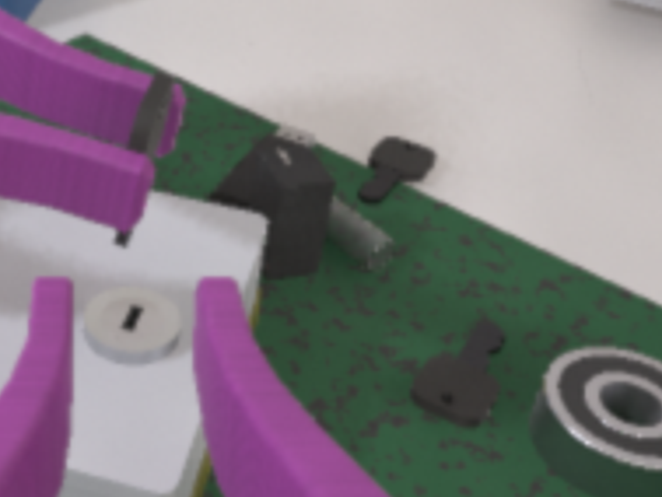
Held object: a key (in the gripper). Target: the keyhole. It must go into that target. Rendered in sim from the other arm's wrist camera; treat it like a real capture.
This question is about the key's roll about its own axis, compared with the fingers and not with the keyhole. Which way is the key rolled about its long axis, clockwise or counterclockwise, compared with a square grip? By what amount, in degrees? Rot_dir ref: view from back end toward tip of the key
Can't tell exactly from this view: somewhere between 9° clockwise and 25° counterclockwise. I'd look again from closer, or from another side.
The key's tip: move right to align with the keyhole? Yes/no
Yes
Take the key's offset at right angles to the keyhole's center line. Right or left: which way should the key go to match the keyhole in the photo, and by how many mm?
Right, 3.4 mm
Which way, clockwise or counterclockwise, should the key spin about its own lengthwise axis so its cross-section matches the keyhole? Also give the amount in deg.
Can't tell exactly from this view: somewhere between 23° clockwise and 10° counterclockwise. I'd look again from closer, or from another side.
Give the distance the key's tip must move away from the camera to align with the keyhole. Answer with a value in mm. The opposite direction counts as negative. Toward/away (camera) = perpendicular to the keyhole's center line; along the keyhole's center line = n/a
-0.6
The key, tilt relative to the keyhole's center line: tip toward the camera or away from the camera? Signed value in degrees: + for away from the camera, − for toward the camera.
6
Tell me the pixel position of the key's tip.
[122, 243]
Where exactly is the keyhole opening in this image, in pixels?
[132, 318]
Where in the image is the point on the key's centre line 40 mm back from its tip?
[156, 93]
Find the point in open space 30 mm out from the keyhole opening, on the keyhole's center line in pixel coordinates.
[140, 210]
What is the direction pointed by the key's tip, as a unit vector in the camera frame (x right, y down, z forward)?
[-0.14, 0.72, 0.68]
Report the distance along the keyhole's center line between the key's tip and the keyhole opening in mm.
20.6 mm
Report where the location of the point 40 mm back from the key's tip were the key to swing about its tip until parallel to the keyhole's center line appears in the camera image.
[133, 79]
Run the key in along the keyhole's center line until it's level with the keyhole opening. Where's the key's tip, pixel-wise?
[117, 315]
